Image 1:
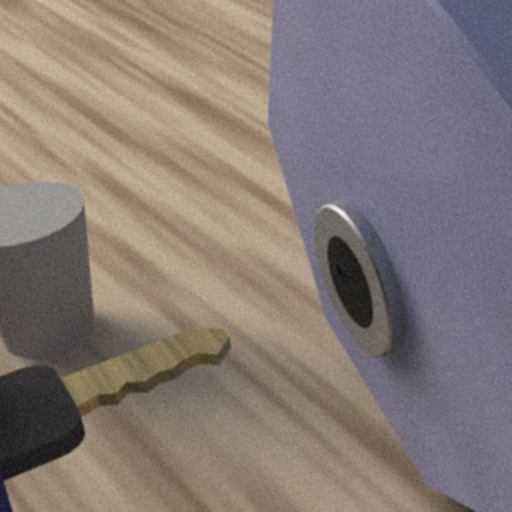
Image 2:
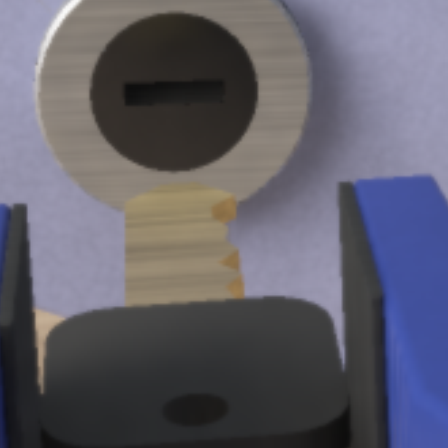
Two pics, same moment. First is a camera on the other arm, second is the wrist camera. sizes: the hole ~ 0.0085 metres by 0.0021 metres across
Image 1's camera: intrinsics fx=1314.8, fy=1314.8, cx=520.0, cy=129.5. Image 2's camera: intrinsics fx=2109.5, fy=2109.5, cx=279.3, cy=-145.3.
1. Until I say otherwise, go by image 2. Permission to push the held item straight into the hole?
Not yet. Move the held item 1.4 mm toward the camera. Then push it straight in.
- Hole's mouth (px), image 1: (349, 282)
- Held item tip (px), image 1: (227, 337)
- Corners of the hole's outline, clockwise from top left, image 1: (335, 263), (362, 289), (364, 301), (337, 275)
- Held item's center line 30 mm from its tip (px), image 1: (8, 423)
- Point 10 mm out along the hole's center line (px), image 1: (287, 306)
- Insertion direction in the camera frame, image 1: [0.83, -0.29, 0.47]
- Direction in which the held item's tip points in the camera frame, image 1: [0.83, -0.29, 0.47]
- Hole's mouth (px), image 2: (174, 92)
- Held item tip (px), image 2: (179, 194)
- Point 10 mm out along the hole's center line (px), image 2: (177, 134)
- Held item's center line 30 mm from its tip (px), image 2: (192, 378)
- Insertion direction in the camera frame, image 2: [-0.07, -0.23, 0.97]
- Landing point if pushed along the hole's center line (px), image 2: (173, 108)
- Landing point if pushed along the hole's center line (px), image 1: (350, 289)
